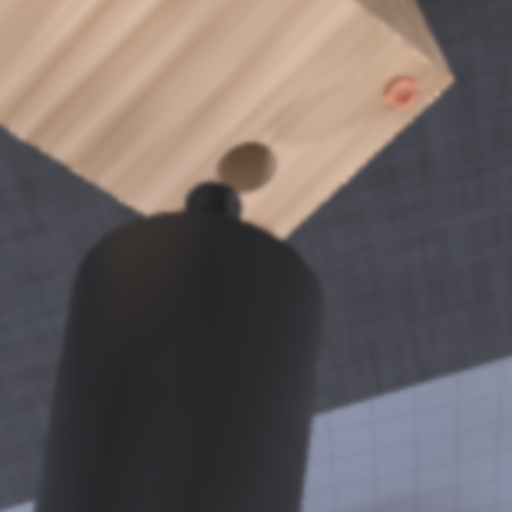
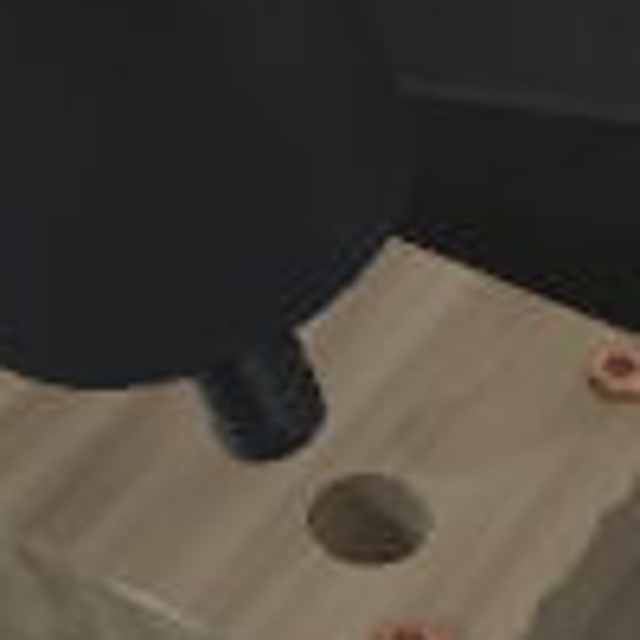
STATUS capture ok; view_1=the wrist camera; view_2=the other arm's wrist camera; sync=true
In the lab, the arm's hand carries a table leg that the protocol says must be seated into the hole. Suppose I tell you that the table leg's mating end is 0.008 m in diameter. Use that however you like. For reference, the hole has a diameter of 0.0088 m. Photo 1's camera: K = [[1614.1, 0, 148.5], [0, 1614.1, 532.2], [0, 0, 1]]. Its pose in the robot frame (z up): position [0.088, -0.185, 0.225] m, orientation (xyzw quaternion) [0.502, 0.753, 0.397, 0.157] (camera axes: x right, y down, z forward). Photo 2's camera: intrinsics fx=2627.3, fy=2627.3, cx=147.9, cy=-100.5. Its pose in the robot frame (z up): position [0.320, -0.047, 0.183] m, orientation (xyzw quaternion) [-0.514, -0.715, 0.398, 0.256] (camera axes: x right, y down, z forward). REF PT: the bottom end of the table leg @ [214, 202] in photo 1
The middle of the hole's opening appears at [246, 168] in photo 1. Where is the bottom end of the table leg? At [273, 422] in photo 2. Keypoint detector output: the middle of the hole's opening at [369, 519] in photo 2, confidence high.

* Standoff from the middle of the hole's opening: 8.9 mm
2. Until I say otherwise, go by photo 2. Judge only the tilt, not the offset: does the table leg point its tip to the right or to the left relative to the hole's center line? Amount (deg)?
Right, 16 degrees
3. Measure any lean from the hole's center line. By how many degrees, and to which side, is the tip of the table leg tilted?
16° to the right
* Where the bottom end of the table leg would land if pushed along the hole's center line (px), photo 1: [202, 162]
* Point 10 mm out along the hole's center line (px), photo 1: [261, 212]
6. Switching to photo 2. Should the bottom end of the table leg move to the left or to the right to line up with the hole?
Right
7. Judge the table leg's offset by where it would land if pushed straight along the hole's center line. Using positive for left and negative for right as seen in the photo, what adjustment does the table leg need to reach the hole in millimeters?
-6.6 mm
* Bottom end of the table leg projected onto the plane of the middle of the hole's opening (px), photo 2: [275, 512]
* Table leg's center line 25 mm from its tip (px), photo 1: [195, 327]
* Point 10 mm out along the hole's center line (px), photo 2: [370, 416]
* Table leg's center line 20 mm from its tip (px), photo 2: [183, 219]
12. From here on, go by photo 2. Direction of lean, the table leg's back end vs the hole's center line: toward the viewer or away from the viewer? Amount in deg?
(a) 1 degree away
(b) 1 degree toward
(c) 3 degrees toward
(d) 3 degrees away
c
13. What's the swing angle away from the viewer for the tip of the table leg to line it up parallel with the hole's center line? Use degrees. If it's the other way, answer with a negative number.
-3
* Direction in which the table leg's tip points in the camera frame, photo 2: [0.32, 0.77, 0.55]
